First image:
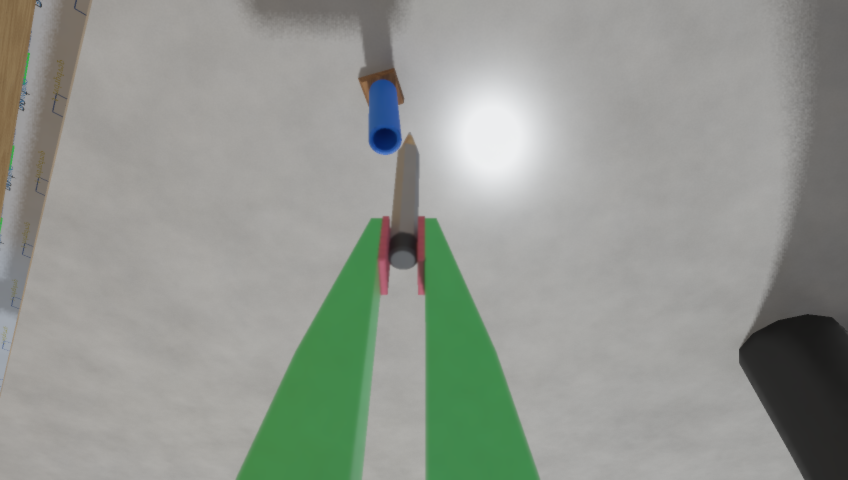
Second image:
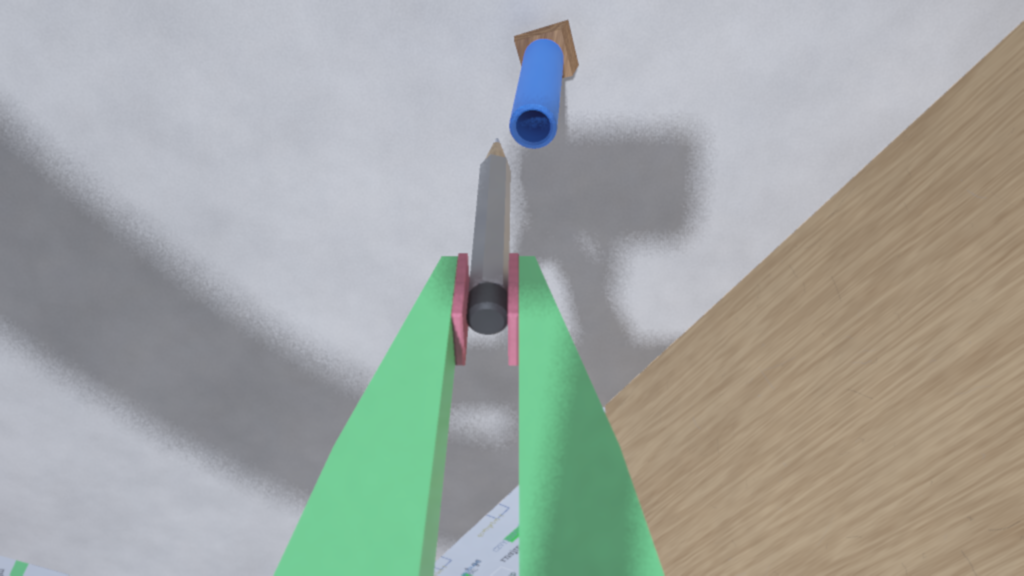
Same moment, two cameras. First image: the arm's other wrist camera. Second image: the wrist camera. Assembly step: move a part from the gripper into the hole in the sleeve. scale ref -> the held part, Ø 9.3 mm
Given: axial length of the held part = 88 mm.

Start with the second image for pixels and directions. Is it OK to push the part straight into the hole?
No. Tilt the part's tail end 4.7 degrees to the left, pivoting on its leading end. Move the part 10.3 mm to the right and 5.8 mm nearer to the camera. Then slide it straight in.
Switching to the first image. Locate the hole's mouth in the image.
x=385, y=140
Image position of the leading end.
x=409, y=132
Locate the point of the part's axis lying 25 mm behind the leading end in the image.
x=408, y=159
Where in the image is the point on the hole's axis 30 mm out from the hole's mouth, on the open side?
x=386, y=172
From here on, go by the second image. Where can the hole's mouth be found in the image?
x=533, y=127
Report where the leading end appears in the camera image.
x=497, y=139
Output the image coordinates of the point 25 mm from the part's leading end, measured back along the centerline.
x=495, y=177
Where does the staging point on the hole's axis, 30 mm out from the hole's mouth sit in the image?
x=525, y=174
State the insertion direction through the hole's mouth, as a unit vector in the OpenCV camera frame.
[0.08, -0.63, 0.77]
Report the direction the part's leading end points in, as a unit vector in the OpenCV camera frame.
[0.00, -0.62, 0.79]
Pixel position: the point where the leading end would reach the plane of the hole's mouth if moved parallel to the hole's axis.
x=497, y=137
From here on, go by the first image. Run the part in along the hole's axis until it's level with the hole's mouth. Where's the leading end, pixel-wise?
x=409, y=131
